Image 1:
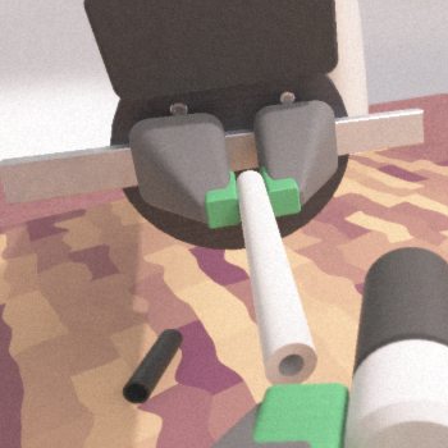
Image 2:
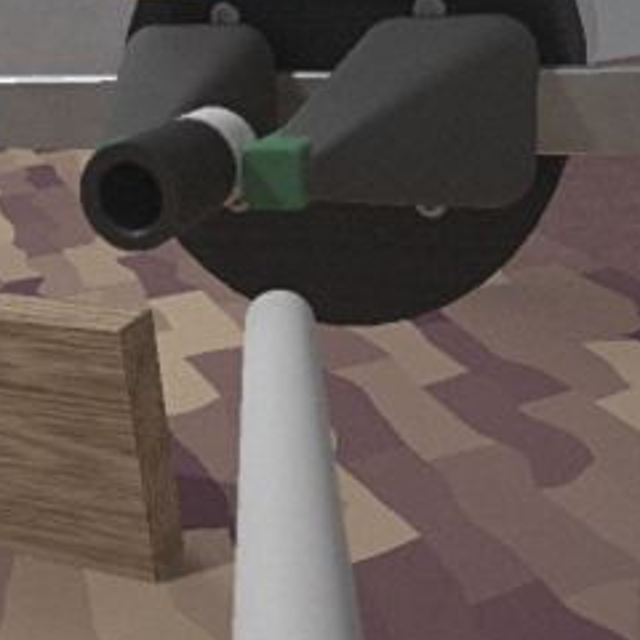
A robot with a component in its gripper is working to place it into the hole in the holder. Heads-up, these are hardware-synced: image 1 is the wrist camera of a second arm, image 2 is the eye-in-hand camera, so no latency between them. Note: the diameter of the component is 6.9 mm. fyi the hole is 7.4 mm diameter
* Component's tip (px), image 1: (291, 365)
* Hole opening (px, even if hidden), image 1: (410, 288)
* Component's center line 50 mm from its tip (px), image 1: (257, 216)
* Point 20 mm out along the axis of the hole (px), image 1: (407, 217)
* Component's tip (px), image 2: (279, 323)
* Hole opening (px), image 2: (129, 198)
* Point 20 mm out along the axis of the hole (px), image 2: (20, 252)
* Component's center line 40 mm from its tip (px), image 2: (292, 546)
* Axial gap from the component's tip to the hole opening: 0.0014 m
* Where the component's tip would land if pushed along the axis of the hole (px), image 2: (284, 318)
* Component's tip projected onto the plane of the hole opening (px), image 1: (289, 373)

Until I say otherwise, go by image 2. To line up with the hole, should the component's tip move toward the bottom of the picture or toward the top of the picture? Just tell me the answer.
Up

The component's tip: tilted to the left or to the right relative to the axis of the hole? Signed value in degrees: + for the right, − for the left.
-21

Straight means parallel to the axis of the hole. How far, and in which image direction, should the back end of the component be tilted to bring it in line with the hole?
21° to the left

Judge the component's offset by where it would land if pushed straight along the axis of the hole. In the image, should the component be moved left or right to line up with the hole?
Left

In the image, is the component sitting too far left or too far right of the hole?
Right

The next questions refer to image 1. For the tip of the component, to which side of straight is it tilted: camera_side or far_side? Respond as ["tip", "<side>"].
["tip", "camera_side"]

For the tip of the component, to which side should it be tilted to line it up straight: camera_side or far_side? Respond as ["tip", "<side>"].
["tip", "far_side"]
